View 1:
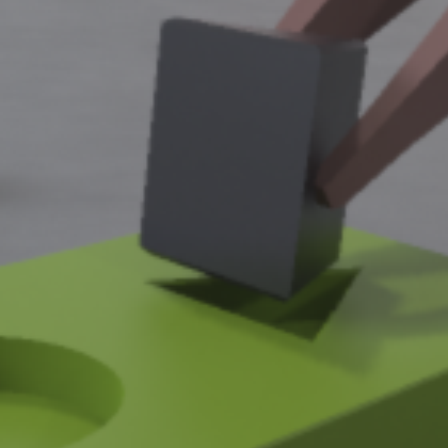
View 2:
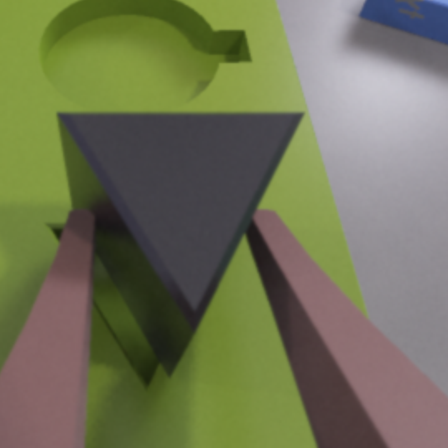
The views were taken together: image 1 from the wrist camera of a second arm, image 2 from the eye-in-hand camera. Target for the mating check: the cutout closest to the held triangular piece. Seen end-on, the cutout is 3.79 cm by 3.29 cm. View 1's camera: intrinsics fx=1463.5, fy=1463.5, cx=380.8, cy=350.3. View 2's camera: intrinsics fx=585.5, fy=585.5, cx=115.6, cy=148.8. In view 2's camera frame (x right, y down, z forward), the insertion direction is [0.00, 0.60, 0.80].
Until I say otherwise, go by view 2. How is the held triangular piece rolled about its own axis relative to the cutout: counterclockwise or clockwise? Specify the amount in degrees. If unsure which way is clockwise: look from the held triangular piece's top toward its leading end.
1 degree clockwise
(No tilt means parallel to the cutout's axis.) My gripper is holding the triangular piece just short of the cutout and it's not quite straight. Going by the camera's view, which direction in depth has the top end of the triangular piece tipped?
Toward the camera
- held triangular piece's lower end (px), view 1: (255, 274)
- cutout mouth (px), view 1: (273, 295)
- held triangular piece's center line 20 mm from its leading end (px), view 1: (269, 158)
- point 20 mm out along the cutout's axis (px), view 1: (276, 180)
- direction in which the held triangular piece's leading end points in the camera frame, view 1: [-0.14, 0.96, 0.26]
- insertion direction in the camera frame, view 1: [-0.05, 0.93, 0.36]
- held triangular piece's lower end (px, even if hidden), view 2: (164, 265)
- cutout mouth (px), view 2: (142, 272)
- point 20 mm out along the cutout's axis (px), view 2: (146, 222)
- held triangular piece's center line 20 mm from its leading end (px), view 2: (173, 228)
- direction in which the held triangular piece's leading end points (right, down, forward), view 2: [0.00, 0.49, 0.87]
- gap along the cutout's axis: 3 mm
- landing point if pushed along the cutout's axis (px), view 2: (163, 271)
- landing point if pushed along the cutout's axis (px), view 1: (255, 289)
